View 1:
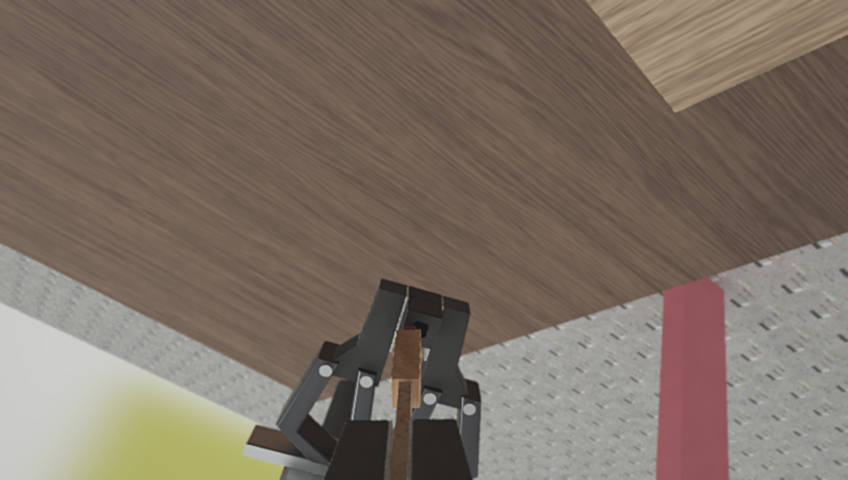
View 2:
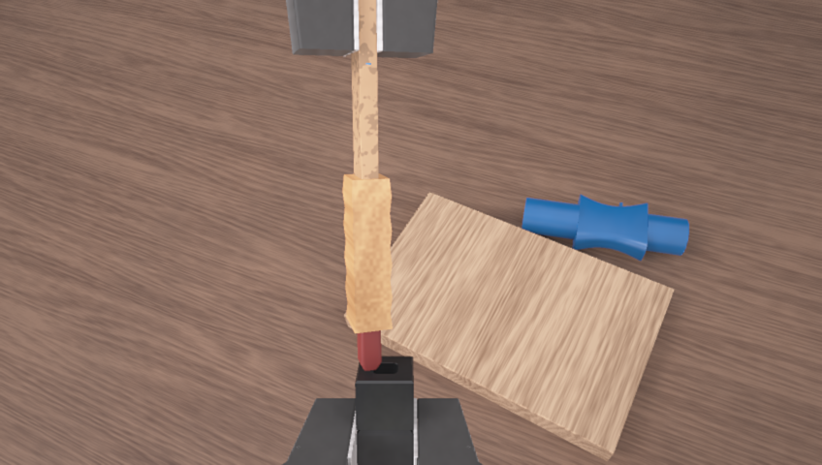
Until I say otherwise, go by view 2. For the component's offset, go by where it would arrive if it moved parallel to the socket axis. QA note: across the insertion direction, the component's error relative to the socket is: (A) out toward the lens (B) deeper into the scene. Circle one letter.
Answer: A
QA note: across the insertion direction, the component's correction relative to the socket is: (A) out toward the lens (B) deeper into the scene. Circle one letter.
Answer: B
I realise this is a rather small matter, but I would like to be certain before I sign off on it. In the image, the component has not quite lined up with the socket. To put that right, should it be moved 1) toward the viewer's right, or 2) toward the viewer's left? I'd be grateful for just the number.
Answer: 1
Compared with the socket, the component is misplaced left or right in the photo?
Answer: Left
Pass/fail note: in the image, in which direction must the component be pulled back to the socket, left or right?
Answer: Right
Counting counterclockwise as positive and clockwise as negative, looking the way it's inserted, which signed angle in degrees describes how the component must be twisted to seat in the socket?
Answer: -17.3°
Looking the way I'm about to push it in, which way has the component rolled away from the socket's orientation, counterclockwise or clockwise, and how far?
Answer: Counterclockwise, 17.3°.
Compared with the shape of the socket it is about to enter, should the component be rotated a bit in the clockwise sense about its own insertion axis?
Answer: Yes
